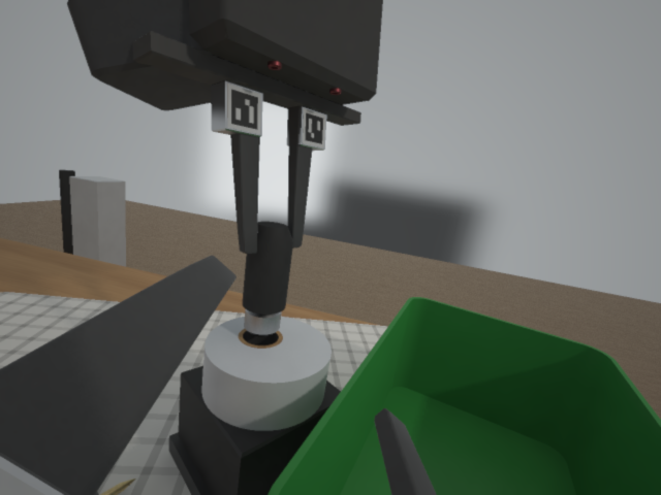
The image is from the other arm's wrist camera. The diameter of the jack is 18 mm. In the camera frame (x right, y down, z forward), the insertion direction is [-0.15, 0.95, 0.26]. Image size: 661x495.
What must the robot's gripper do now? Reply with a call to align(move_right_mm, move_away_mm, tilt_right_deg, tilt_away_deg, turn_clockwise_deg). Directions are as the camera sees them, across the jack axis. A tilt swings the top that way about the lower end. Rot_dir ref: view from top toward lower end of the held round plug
align(0.0, 0.0, 0, 0, 0)

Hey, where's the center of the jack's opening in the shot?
[260, 336]

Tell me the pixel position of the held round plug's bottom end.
[261, 330]

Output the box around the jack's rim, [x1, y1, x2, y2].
[242, 327, 278, 346]

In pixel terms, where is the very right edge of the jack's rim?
[278, 337]

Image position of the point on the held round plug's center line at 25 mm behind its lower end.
[266, 283]

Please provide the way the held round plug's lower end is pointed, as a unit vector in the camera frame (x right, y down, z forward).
[-0.14, 0.96, 0.25]

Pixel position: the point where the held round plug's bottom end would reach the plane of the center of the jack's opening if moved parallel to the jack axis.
[260, 336]

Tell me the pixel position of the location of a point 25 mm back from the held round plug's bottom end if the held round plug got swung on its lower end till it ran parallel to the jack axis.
[266, 283]
